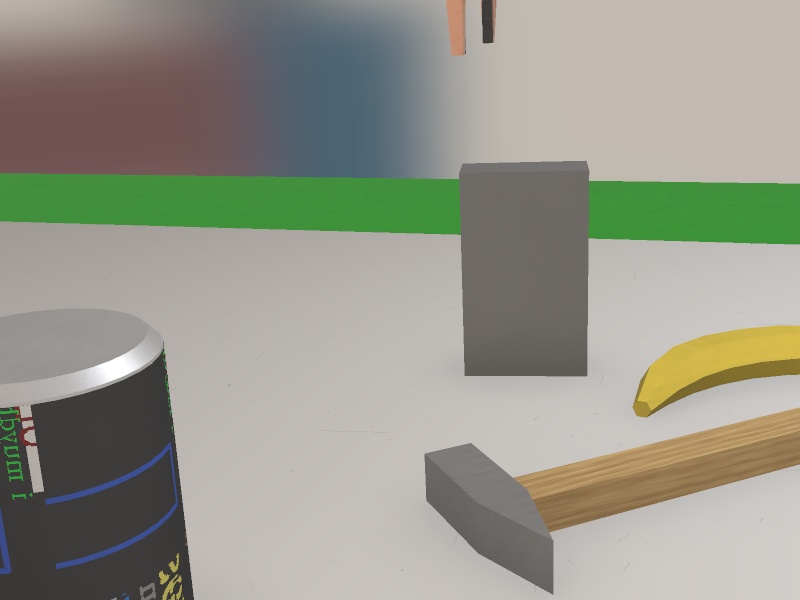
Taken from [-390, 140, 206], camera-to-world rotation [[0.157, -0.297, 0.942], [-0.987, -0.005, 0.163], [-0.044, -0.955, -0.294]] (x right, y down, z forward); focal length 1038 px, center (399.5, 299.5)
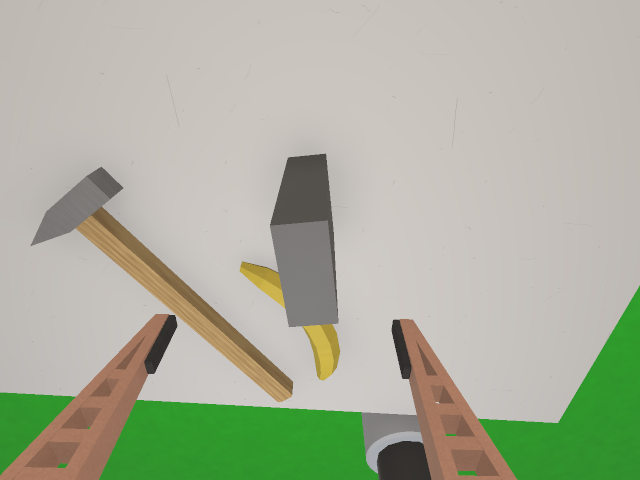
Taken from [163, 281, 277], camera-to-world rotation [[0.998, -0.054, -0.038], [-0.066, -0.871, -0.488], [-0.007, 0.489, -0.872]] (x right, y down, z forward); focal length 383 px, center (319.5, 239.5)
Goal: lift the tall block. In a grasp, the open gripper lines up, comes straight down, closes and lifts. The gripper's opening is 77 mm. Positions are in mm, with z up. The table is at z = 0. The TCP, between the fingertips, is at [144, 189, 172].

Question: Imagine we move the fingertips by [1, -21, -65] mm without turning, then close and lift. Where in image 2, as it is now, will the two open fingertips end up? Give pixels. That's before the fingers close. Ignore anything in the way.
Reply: [229, 268] and [373, 271]

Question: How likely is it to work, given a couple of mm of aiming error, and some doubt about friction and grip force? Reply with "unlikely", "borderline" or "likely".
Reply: likely

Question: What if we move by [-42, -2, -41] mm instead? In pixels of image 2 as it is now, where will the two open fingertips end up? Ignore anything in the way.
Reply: [118, 266] and [286, 270]

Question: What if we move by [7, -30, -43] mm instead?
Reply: [234, 307] and [389, 310]

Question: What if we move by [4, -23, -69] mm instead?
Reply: [237, 267] and [378, 270]

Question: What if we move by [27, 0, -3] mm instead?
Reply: [254, 310] and [466, 315]
